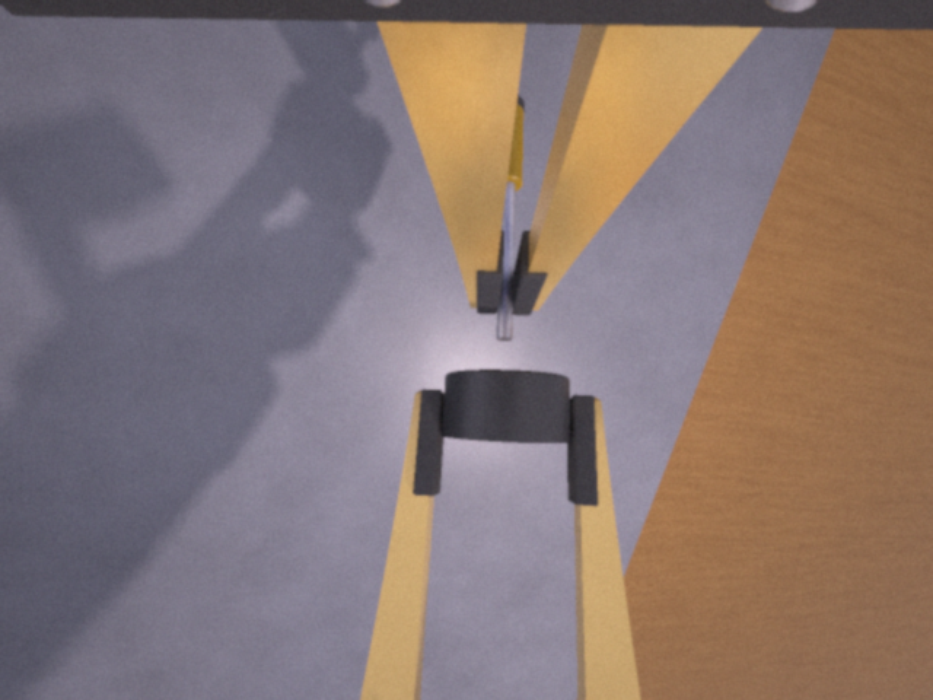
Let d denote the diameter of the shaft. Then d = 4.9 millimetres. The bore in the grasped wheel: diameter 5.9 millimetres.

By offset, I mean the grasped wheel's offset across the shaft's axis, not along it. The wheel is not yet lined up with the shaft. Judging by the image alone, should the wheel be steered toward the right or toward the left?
Toward the left
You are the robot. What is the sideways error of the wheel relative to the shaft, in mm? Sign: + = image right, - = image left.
+1 mm
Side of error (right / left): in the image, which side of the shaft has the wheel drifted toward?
Right
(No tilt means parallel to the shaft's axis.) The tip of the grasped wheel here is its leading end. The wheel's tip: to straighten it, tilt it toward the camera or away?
Away, by 4.2°.
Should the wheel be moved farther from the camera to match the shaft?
No
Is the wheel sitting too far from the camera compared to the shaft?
Yes
